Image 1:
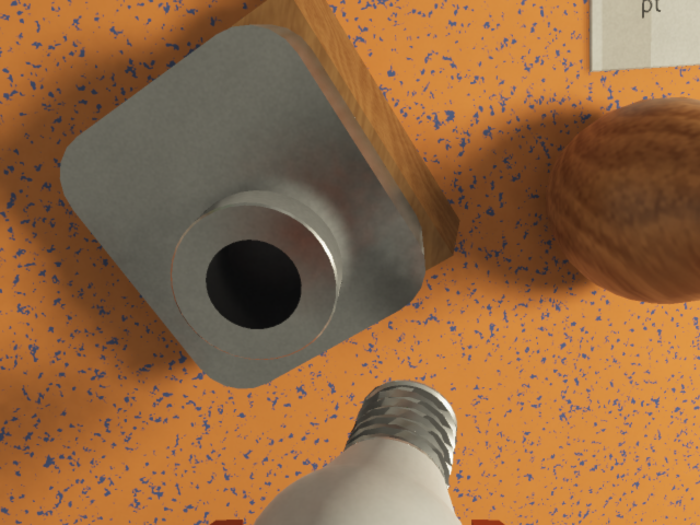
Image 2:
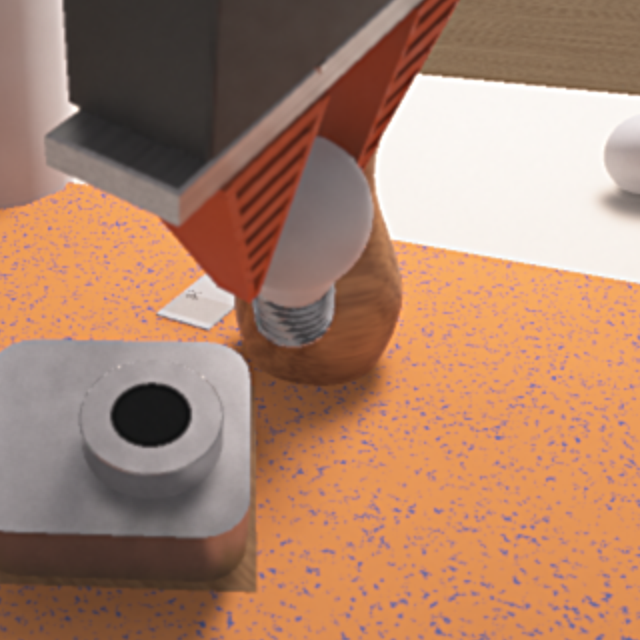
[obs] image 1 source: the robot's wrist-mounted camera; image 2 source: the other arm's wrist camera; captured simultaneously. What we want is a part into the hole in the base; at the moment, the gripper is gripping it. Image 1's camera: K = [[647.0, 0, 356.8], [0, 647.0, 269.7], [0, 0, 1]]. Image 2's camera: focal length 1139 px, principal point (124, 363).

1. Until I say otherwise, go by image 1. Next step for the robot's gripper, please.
Swing the part's back end 10.1° right and 3.7° to the near side, pivoting on its leading end. Move the part 32.2 mm left and 10.7 mm to the near side. Then push it straight in.
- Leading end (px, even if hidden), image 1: (409, 420)
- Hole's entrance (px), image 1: (253, 285)
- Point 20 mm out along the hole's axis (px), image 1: (226, 333)
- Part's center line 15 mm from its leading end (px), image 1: (391, 478)
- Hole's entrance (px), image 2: (151, 414)
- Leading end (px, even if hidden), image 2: (293, 315)
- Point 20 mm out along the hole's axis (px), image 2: (148, 355)
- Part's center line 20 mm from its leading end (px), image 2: (292, 262)
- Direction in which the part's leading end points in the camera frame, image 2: [0.14, 0.50, 0.86]
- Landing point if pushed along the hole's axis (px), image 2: (288, 363)
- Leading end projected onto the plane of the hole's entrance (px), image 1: (408, 372)
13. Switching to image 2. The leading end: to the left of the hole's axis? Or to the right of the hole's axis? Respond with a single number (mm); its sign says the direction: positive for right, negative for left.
30.2
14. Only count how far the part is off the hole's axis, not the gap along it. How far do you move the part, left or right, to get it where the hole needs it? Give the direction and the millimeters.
30.2 mm left
